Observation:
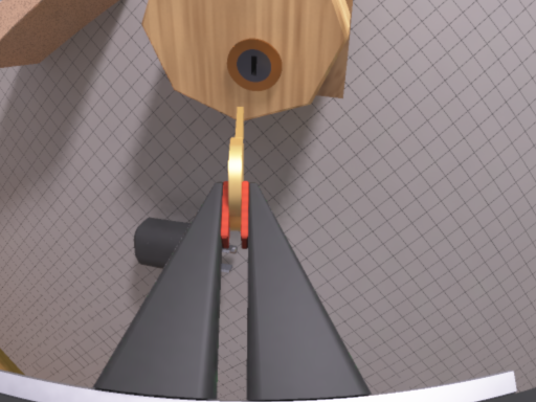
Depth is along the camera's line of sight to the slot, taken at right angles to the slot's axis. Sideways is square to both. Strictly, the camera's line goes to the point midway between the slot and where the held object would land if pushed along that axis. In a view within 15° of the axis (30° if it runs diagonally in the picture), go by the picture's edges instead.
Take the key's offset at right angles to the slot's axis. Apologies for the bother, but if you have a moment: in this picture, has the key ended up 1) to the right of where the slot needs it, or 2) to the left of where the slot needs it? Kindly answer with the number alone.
1
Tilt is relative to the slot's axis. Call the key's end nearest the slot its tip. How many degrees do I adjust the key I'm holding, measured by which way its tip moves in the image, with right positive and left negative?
12°
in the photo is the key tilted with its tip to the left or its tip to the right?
left
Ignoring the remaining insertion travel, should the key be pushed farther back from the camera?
No.
